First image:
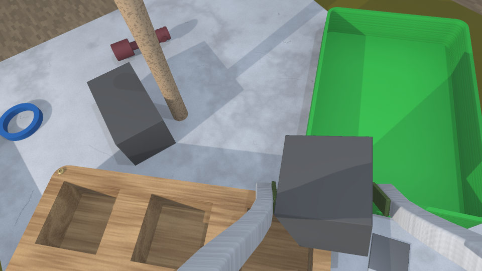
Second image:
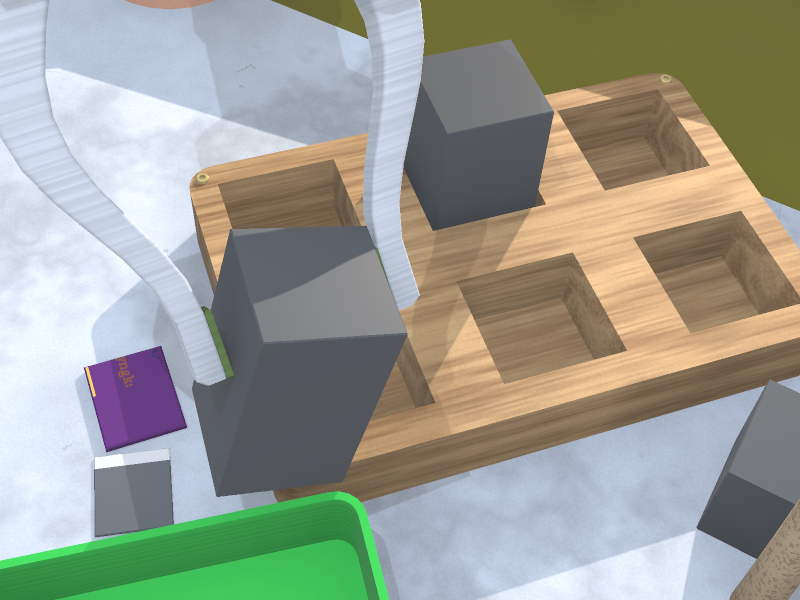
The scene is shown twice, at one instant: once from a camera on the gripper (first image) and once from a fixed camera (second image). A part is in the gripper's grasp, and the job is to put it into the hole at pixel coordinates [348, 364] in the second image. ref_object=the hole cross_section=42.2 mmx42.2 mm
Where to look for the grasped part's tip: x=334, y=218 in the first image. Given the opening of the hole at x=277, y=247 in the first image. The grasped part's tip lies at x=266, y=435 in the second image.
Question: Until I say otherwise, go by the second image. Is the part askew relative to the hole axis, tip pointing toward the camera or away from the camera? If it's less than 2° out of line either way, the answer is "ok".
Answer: Toward
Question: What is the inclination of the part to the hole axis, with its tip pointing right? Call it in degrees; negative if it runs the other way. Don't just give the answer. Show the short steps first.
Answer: Tip at x=266, y=435
50 mm back along its center line: x=302, y=326
If it were straight, that would be at x=255, y=336
The difference has a component of 46.9 px right
At about 3.92 px/mm, that's 46.9 / 3.92 = 12.0 mm
Its rear end leans asin(12.0 / 50) = 14° that way, so its tip points left
Final answer: -14
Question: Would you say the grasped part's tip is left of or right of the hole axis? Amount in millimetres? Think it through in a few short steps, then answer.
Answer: Tip at x=266, y=435, hole at x=348, y=364
Gap along the axis ≈ 6.3 mm
Pushed straight in, it lands at x=267, y=446
Its miss has a component of 84.8 px left
Scale that way ≈ 3.32 px/mm
Offset = 84.8 / 3.32 = 25.5 mm
Final answer: 25.5 mm left
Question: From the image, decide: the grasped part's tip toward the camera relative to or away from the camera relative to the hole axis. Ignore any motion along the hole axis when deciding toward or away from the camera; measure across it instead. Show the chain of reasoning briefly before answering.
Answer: Tip at x=266, y=435, hole at x=348, y=364
Gap along the axis ≈ 6.3 mm
Pushed straight in, it lands at x=267, y=446
Its miss has a component of 77.1 px toward the camera
Scale that way ≈ 2.82 px/mm
Offset = 77.1 / 2.82 = 27.3 mm
Final answer: Toward
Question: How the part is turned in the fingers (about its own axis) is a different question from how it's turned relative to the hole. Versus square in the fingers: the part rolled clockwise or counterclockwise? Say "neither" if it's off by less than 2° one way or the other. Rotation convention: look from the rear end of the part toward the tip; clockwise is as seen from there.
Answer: Clockwise
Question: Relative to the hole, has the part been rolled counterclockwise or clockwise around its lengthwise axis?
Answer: Clockwise
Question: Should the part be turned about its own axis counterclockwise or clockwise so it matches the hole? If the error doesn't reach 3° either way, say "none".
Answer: none
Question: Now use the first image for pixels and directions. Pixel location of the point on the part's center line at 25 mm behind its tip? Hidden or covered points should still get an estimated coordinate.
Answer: x=331, y=206
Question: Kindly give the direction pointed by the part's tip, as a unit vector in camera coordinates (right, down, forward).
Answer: [0.32, 0.49, 0.81]
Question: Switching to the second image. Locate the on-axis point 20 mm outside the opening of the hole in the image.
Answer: x=348, y=327
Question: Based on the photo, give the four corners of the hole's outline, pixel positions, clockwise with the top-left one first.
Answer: x=265, y=328, x=391, y=297, x=435, y=402, x=301, y=439
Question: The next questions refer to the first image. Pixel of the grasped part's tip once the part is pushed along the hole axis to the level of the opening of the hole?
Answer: x=332, y=221
